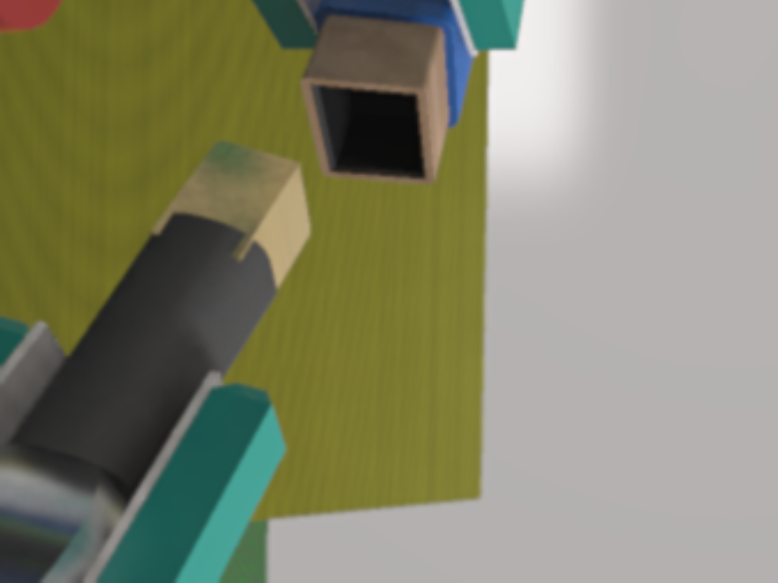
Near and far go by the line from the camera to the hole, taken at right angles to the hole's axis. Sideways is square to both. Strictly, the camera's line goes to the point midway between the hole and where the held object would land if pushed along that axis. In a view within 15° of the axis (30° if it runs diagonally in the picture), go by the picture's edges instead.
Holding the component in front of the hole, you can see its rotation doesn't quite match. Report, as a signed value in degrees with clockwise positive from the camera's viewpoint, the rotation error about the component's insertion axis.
+4 degrees

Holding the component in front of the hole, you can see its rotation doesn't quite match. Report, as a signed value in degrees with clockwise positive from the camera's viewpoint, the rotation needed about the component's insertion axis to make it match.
-4 degrees

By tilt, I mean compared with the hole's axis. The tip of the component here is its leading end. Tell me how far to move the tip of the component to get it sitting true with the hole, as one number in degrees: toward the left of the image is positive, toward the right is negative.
11°

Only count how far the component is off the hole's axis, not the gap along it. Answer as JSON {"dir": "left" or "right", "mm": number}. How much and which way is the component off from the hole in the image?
{"dir": "left", "mm": 11}
